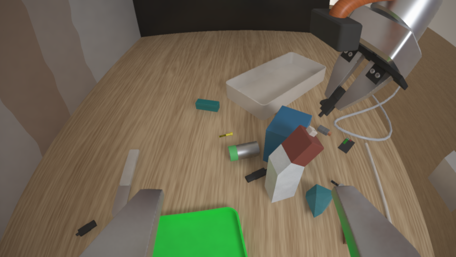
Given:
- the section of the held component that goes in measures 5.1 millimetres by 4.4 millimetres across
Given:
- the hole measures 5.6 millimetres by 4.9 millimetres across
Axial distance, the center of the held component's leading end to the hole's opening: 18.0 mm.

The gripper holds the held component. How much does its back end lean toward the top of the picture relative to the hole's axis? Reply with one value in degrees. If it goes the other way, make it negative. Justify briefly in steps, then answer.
Tip at (319, 116)
30 mm back along its center line: (337, 97)
If it were straight, that would be at (337, 97)
The difference has a component of 0.0 px toward the top of the picture
At about 0.9 px/mm, that's 0.0 / 0.9 = 0.0 mm
Its back end leans asin(0.0 / 30) = 0° that way
Answer: 0
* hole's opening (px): (313, 129)
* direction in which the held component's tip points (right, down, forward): [-0.54, 0.69, 0.48]
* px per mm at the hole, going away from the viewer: 0.2
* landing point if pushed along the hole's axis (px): (308, 127)
